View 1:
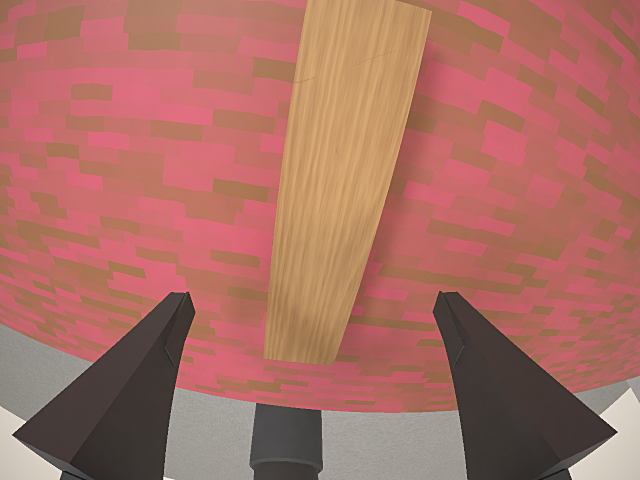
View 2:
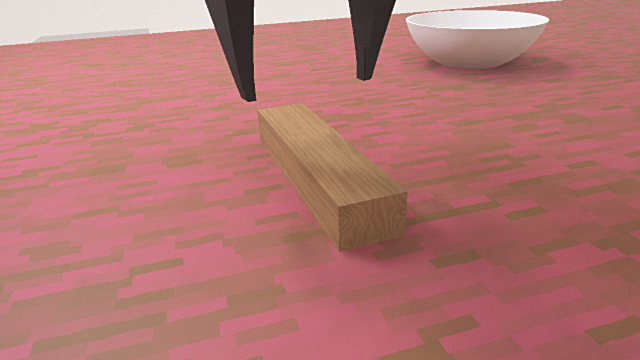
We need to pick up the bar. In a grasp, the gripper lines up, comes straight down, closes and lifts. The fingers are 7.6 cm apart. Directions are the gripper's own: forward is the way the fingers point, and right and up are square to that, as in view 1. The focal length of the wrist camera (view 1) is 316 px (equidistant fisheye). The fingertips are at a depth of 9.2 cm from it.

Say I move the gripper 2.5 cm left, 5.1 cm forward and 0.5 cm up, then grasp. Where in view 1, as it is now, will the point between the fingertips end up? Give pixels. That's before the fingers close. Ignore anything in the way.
[256, 210]

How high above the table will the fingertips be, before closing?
1.5 cm

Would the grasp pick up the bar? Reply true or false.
false

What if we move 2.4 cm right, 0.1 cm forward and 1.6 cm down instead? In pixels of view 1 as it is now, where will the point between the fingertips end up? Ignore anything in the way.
[385, 334]

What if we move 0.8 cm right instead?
[341, 304]

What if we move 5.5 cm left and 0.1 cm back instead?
[146, 300]

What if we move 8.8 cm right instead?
[551, 291]

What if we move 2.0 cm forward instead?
[314, 264]

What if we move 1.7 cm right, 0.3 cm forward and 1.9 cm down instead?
[362, 336]

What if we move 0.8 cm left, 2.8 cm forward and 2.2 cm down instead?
[295, 295]
